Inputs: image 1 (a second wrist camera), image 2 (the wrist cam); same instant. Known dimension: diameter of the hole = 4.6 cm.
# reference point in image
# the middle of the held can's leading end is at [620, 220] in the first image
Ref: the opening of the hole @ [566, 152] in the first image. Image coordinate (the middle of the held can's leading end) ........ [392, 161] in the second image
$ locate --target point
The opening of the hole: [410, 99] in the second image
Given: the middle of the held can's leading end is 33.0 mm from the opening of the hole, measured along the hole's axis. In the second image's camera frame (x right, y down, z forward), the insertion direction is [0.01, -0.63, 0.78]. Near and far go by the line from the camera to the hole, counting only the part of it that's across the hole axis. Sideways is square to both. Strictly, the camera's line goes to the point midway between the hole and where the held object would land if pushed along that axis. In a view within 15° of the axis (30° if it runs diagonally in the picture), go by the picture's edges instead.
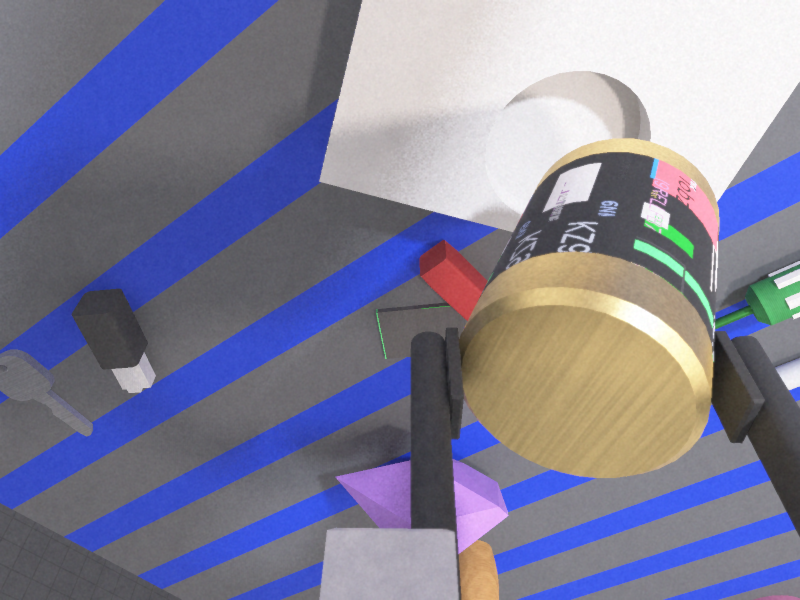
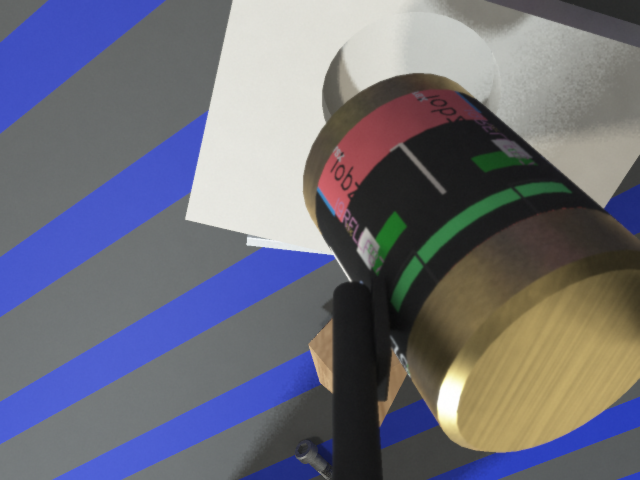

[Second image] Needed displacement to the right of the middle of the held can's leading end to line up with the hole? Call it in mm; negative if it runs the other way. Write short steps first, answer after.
Leading end at [392, 161], hole at [410, 99]
Gap along the axis ≈ 33.0 mm
Pushed straight in, it lands at [383, 92]
Its miss has a component of 25.9 px to the left
Scale that way ≈ 3.93 px/mm
Offset = 25.9 / 3.93 = 6.6 mm
Answer: 6.6

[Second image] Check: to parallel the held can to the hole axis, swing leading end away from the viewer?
yes

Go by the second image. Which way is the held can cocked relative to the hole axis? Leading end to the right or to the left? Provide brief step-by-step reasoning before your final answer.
Leading end at [392, 161]
50 mm back along its center line: [518, 310]
If it were straight, that would be at [411, 321]
The difference has a component of 108.3 px to the right
At about 6.01 px/mm, that's 108.3 / 6.01 = 18.0 mm
Its tail end leans asin(18.0 / 50) = 21° that way, so its leading end points to the left
Answer: left

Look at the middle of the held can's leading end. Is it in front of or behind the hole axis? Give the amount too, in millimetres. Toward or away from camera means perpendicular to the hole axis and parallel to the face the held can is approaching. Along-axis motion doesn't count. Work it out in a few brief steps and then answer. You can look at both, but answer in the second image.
The second image: leading end at [392, 161], hole at [410, 99]
The first image: leading end at [620, 220], hole at [566, 152]
Let g be the gap along the axis, d the offset away from the second image's camera, and s the offset to the right in the second image
s ≈ -6.6 mm
In the second image it looks 12.4 mm out along the axis: 0.47 g + 0.88 d + 0.03 s = 12.4
In the first image it looks 20.4 mm out along the axis: 0.48 g - 0.84 d - 0.26 s = 20.4
Solving: g = 33.1 mm, d = -3.3 mm
Answer: in front, 3.3 mm
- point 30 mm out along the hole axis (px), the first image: [589, 207]
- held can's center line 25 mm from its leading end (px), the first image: [604, 275]
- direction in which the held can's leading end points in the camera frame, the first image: [0.38, -0.57, 0.73]
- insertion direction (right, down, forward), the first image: [0.01, -0.63, 0.78]
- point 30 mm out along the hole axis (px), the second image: [422, 161]
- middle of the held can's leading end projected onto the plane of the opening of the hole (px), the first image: [591, 158]
